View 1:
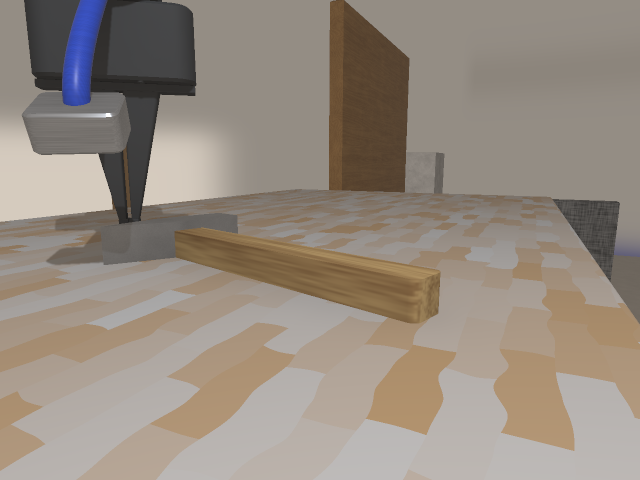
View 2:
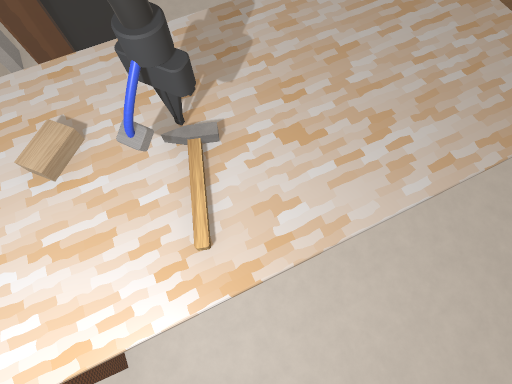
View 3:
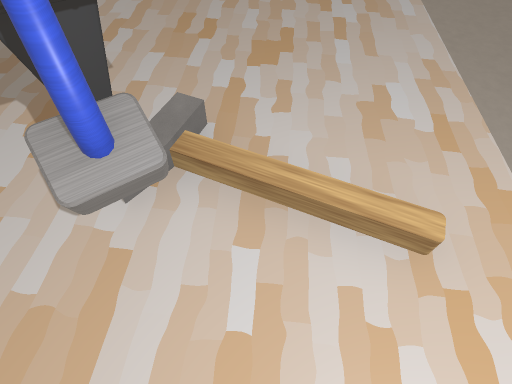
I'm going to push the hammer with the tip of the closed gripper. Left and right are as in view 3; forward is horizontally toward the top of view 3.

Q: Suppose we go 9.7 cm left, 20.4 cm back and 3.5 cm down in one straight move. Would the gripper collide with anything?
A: Yes.
